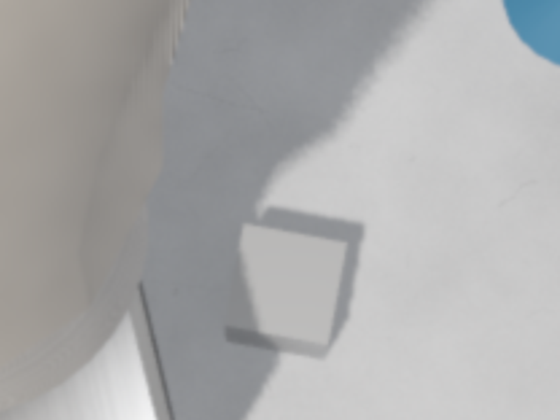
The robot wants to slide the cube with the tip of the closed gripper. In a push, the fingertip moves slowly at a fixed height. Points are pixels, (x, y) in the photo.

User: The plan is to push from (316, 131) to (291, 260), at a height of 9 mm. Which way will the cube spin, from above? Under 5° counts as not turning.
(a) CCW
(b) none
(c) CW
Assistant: b
